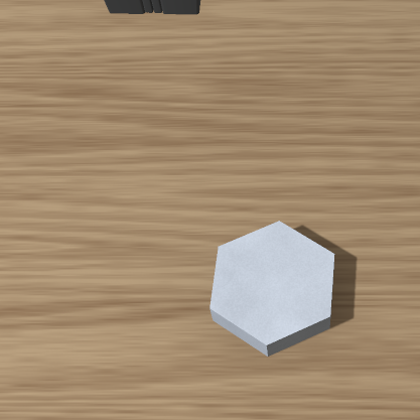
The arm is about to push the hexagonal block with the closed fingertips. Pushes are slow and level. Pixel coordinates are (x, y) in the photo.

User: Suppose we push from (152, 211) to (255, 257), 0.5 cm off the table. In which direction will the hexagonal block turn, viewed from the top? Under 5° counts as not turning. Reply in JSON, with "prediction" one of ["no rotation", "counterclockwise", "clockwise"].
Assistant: {"prediction": "clockwise"}
